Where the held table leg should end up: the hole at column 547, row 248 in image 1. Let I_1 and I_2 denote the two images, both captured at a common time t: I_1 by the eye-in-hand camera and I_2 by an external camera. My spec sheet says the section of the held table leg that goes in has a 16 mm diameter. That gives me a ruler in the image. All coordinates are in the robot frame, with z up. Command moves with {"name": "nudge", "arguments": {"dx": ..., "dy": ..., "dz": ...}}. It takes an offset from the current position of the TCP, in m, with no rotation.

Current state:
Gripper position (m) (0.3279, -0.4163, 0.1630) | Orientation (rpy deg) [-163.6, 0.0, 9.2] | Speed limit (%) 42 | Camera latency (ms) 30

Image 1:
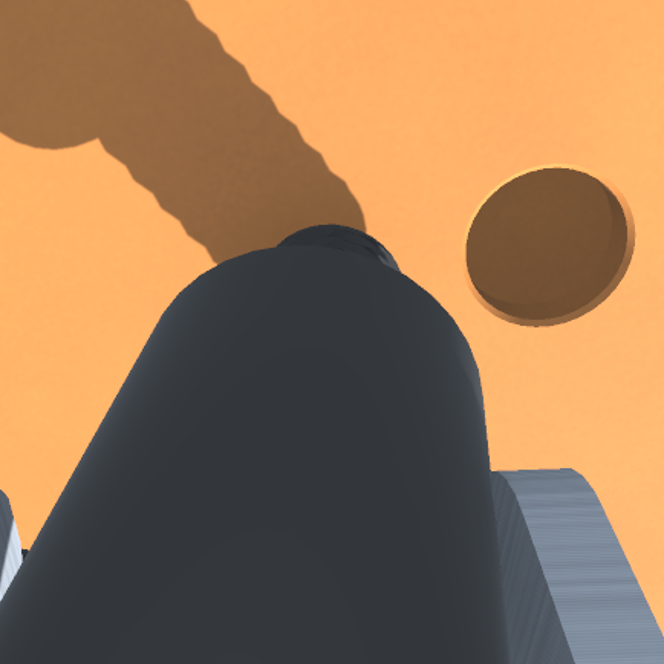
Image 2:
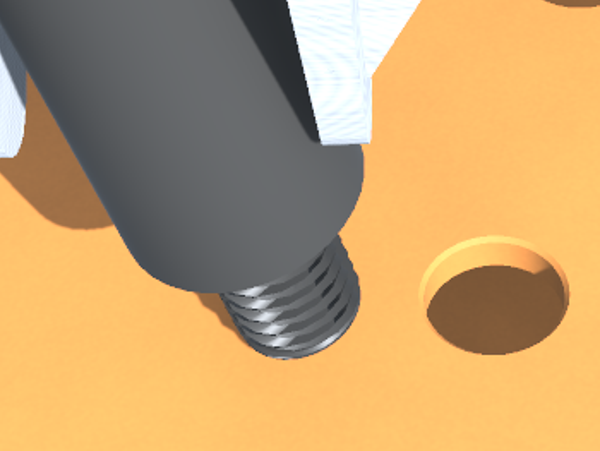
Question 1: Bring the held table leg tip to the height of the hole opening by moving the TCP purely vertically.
{"name": "nudge", "arguments": {"dx": 0.0000, "dy": 0.0000, "dz": -0.0024}}
